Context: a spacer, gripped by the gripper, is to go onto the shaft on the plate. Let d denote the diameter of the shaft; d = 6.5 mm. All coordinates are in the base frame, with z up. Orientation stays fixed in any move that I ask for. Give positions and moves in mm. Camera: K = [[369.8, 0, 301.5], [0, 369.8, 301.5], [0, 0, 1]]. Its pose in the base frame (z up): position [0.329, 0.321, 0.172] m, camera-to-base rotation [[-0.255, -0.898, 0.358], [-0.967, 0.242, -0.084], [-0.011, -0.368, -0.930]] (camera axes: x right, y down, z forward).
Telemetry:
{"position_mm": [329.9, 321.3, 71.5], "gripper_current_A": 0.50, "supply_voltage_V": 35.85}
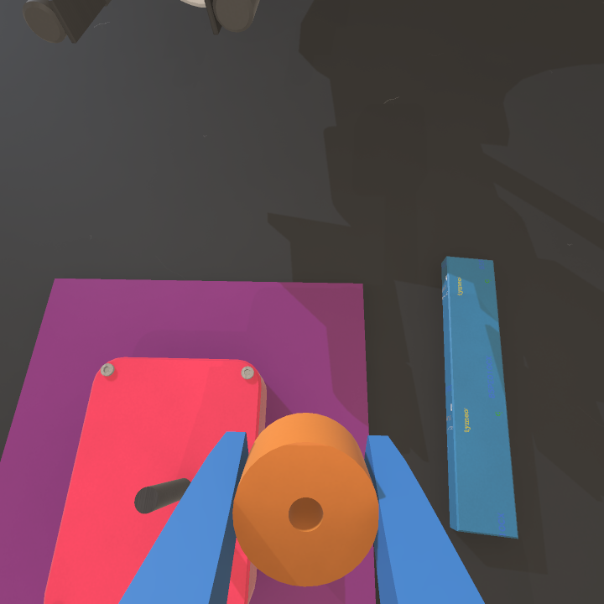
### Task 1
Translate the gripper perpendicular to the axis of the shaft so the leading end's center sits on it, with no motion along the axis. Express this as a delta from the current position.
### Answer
[3.5, 43.5, 0.0]
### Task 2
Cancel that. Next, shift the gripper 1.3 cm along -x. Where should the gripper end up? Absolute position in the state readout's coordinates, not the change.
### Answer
[316.9, 321.3, 71.5]
